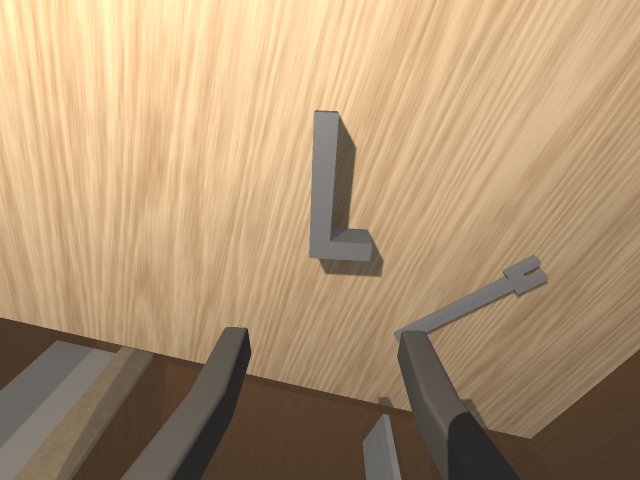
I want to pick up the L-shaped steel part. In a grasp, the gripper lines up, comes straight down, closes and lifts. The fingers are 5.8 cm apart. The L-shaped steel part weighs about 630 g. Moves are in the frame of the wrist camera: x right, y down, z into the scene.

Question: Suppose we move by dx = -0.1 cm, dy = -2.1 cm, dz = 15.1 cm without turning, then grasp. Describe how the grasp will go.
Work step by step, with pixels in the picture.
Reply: Open fingertips: (289, 259) and (351, 260)
Their height above the table: 2.1 cm
Way in: a finger hits the L-shaped steel part at (353, 258).
Answer: A finger hits the L-shaped steel part on the way in.

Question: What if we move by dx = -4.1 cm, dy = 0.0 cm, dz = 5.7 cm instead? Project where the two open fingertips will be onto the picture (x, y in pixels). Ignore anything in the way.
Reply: (205, 306) and (303, 308)

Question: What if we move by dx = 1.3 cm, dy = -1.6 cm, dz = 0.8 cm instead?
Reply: (286, 297) and (426, 299)

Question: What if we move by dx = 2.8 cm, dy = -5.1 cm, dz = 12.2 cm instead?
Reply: (320, 226) and (390, 227)

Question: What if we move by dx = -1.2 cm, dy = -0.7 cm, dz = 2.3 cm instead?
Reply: (236, 309) and (359, 311)

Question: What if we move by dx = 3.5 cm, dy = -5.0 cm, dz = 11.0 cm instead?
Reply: (329, 227) and (403, 228)

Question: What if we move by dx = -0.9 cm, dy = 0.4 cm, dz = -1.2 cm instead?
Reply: (213, 366) and (382, 369)

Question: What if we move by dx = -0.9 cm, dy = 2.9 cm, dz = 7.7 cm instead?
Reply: (265, 343) and (352, 345)

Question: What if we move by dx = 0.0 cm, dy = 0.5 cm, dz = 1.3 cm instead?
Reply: (257, 342) and (390, 345)
